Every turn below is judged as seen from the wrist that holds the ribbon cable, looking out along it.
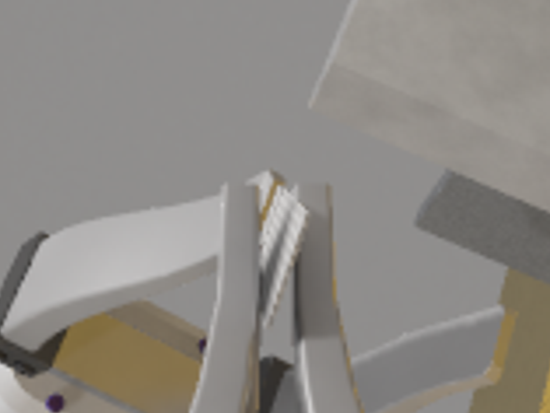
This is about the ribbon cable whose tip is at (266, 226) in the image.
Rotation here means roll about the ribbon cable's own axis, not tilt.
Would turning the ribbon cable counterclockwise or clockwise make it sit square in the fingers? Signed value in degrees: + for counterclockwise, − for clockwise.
20
